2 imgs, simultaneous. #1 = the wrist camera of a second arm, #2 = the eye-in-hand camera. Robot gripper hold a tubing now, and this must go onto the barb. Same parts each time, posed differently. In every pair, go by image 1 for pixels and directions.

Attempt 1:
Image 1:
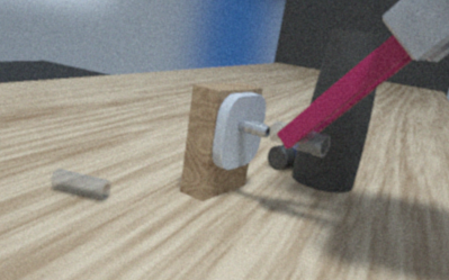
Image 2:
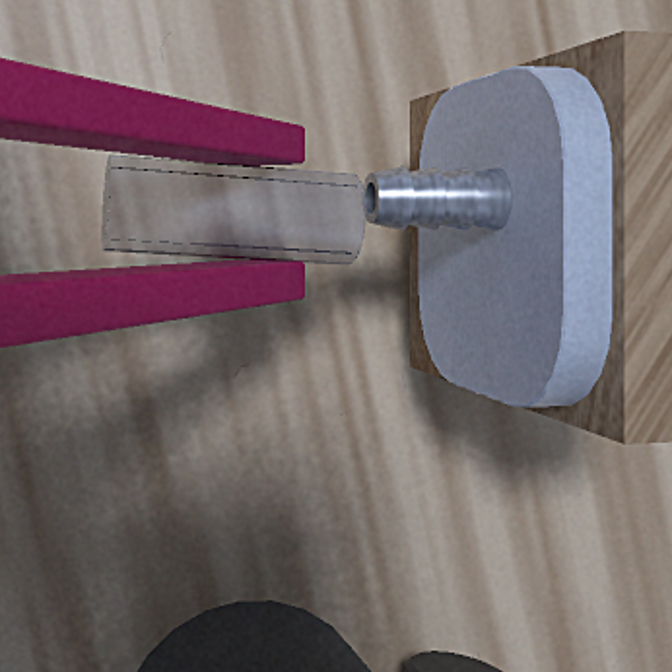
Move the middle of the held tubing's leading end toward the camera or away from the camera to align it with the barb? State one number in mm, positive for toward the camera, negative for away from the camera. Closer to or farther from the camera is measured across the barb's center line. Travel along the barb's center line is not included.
+2.3
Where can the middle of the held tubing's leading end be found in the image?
(275, 130)
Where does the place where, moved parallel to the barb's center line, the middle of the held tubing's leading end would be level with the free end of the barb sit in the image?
(270, 129)

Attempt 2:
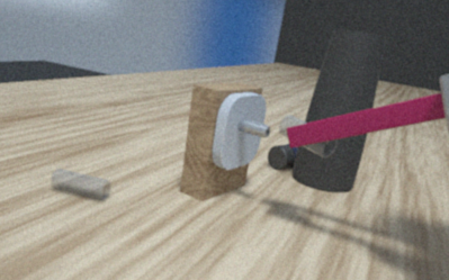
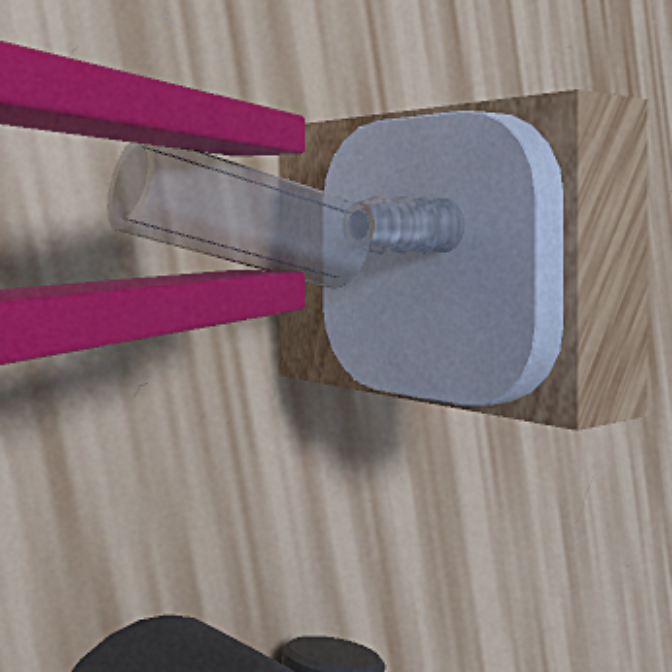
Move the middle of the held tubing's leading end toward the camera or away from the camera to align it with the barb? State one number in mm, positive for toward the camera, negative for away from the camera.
+1.1
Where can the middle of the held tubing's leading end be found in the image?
(286, 124)
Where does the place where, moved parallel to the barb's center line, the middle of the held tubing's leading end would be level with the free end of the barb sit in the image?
(272, 120)

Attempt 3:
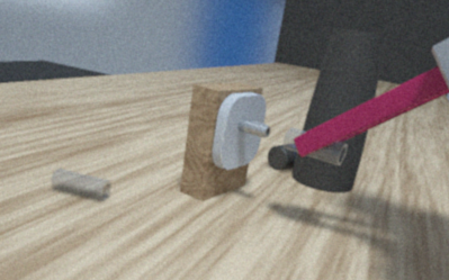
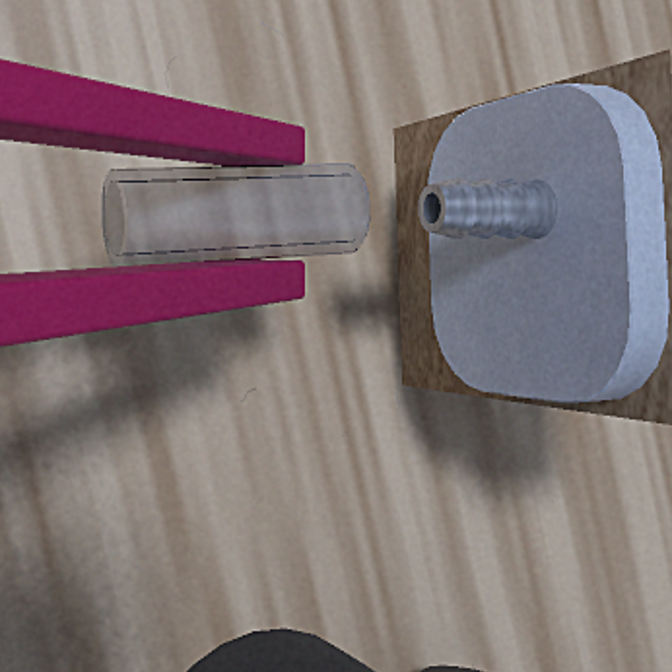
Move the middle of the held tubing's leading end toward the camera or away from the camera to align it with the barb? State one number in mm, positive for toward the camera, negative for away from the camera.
+0.1
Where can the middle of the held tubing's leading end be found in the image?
(288, 137)
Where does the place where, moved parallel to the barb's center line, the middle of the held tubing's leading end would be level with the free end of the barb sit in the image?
(267, 131)
